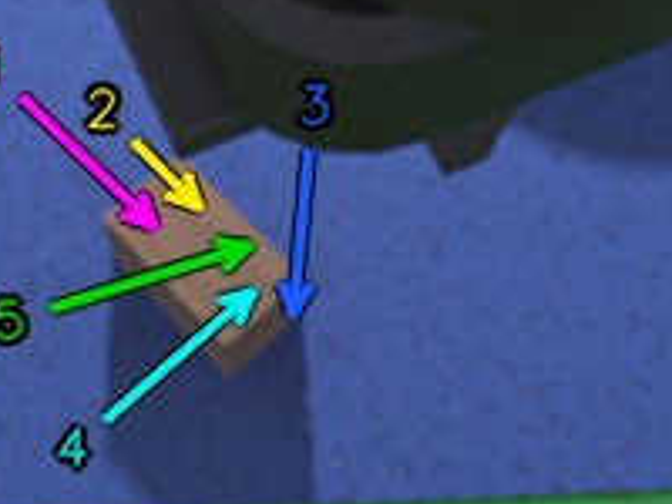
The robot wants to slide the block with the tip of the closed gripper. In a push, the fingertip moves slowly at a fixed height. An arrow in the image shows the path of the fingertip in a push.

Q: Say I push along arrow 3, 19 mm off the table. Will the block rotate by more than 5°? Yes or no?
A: Yes
